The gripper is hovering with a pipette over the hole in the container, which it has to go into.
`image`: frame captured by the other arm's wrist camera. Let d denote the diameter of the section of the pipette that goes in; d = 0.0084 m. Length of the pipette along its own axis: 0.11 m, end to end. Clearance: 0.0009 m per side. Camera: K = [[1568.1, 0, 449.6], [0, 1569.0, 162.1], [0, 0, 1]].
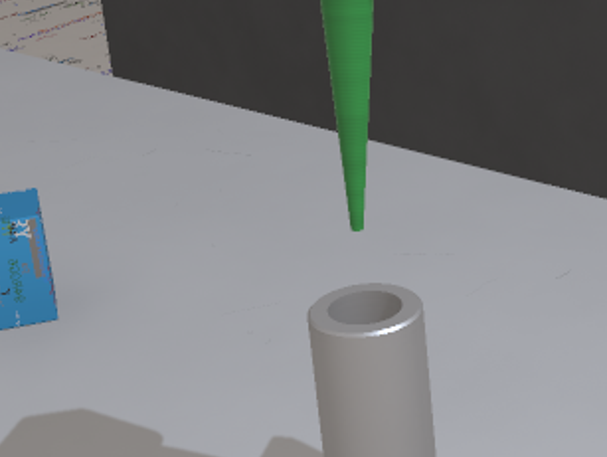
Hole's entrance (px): (365, 307)
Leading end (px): (357, 229)
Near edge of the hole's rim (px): (366, 324)
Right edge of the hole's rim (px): (402, 303)
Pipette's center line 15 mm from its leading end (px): (352, 119)
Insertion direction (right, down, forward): [0.07, 0.93, 0.36]
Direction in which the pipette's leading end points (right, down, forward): [0.03, 0.98, 0.21]
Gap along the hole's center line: 11.3 mm
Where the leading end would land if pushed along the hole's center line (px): (364, 305)

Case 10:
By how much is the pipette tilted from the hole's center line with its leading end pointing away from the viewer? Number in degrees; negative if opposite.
-9

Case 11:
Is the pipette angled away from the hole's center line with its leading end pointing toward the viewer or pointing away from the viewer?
Toward

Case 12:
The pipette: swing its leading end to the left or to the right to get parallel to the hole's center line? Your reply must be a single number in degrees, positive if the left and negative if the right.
-3

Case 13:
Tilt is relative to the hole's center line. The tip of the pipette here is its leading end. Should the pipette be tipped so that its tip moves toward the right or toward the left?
Its tip should move toward the right.

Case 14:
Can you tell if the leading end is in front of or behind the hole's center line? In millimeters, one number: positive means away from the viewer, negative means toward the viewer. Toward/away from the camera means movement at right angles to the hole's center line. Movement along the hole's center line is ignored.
0.7
